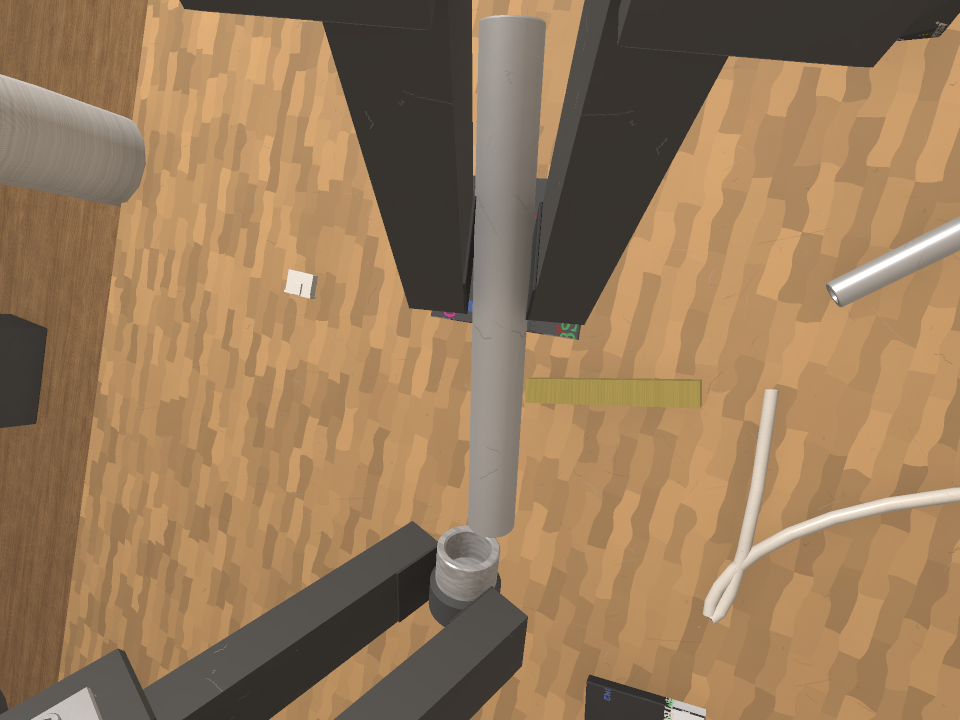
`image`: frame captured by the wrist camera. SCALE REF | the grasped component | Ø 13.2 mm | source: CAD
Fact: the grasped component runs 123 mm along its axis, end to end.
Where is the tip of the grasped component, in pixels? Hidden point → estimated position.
[491, 521]

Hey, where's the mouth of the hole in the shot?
[468, 546]

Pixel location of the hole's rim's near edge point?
[466, 563]

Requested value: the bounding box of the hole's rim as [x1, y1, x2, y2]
[445, 530, 491, 563]

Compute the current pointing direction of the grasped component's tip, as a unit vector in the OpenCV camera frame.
[-0.03, 0.92, 0.39]

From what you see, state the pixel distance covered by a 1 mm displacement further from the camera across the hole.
2.4

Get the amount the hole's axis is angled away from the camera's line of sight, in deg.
47 degrees

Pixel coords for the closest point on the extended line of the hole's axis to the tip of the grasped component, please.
[471, 519]

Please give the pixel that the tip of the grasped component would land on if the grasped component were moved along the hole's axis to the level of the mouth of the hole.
[488, 548]

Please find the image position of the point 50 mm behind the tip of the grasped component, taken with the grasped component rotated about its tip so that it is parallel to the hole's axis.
[509, 362]

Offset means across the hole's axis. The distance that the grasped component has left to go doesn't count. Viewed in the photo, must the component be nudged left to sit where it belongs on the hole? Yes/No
Yes

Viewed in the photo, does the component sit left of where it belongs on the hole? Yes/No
No

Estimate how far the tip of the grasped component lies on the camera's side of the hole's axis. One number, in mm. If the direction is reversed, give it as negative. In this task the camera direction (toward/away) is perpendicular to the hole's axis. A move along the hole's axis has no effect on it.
0.1

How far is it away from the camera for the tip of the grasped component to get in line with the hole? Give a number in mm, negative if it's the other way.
0.1
